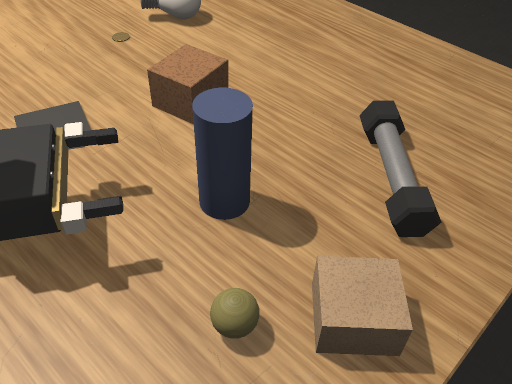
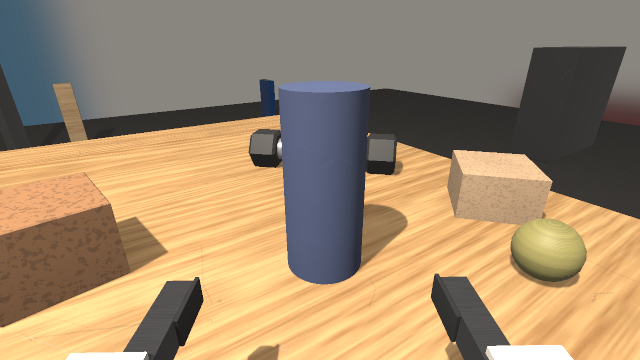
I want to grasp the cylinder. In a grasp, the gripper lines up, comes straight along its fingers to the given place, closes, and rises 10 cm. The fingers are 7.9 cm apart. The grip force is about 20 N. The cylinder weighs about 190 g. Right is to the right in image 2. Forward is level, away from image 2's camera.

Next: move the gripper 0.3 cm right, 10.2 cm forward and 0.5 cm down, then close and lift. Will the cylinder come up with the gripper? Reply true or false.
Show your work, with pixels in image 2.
Open fingertips: (261, 182) and (384, 181)
Their height above the table: 5.1 cm
Way in: clear.
The fingers overlap it by 3.7 cm from their tips.
Width at the pads: 4.8 cm
Once gripped, the pads press on it head-on.
Weight: about 190 g
Center of mass: (324, 182)
The pads can hold that.
Answer: true
